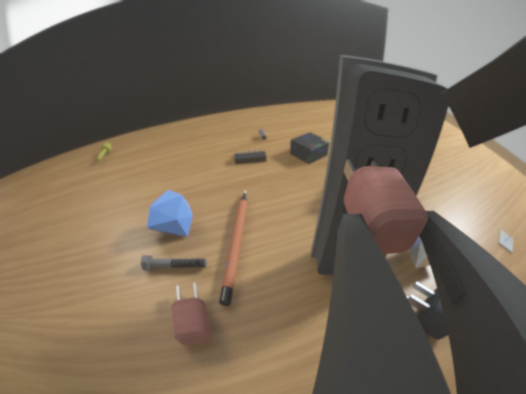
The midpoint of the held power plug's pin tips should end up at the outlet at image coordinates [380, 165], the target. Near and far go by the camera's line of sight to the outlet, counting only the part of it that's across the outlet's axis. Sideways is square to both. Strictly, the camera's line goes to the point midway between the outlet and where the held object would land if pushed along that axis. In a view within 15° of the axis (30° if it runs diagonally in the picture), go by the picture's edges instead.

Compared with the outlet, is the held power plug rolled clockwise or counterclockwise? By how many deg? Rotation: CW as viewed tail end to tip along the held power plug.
Clockwise, 1°
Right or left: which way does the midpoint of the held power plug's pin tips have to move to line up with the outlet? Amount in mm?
Right, 9 mm
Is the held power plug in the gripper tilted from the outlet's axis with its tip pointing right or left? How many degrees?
Left, 3°
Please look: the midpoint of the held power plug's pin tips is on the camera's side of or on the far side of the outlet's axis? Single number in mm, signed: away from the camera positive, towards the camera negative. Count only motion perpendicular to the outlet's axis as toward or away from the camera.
-13
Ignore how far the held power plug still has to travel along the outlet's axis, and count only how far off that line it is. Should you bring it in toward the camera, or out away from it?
Out away from it
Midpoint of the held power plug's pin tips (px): [359, 165]
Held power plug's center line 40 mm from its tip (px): [394, 231]
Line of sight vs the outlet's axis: 39°
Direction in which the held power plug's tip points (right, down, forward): [0.02, -0.64, 0.77]
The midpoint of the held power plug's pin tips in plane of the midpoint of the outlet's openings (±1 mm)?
No
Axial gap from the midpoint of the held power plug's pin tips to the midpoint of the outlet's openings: 9 mm
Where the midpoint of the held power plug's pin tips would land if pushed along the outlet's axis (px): [354, 155]
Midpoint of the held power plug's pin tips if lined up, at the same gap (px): [387, 175]
